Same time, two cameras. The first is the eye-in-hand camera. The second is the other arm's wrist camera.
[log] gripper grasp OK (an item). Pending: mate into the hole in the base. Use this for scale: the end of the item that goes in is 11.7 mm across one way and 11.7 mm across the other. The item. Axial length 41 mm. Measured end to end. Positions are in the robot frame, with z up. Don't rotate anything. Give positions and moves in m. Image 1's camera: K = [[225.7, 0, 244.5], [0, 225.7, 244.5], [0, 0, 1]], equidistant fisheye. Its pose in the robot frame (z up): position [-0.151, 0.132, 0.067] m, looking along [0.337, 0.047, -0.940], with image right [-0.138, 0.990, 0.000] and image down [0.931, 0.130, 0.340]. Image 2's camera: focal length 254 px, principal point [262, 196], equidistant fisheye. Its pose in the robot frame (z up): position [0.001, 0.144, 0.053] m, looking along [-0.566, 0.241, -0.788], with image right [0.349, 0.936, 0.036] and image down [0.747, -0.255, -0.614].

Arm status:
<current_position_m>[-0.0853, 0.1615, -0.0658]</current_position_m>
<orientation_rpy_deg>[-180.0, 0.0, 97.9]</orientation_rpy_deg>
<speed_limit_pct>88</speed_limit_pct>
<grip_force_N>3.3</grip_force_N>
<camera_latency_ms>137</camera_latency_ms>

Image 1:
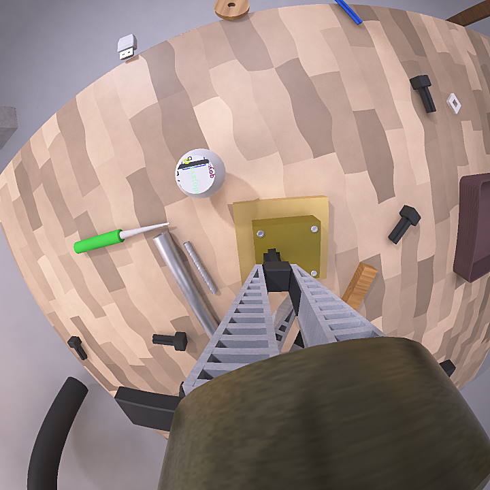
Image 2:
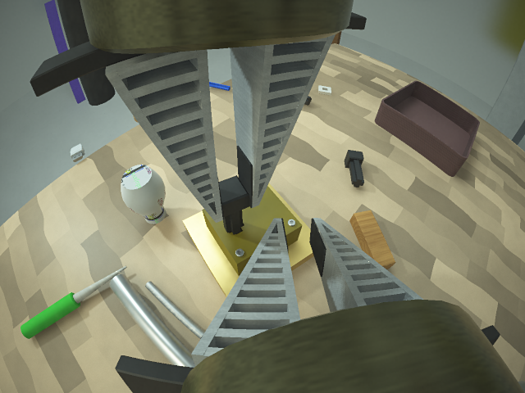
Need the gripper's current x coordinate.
-0.0853
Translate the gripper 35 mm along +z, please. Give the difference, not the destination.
[0.0000, 0.0000, 0.0350]
